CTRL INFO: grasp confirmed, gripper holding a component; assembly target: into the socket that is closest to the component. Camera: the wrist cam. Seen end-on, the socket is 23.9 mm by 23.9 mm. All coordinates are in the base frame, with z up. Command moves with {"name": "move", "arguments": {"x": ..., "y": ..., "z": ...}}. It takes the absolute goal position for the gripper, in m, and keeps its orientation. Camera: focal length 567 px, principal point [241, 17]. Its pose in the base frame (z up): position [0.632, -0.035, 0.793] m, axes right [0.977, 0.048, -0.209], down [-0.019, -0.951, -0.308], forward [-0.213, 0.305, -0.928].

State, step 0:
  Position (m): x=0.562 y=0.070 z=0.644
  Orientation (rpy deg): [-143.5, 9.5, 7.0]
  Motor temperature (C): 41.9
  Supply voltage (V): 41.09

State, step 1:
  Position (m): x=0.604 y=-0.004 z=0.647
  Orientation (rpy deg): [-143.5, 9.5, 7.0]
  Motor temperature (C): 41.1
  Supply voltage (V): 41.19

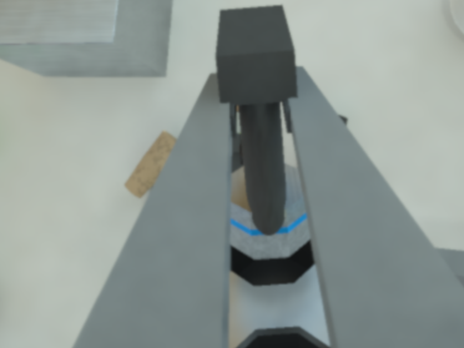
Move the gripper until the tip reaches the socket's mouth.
{"name": "move", "arguments": {"x": 0.604, "y": -0.010, "z": 0.643}}

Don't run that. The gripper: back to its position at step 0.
{"name": "move", "arguments": {"x": 0.562, "y": 0.070, "z": 0.644}}

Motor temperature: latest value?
41.1 C
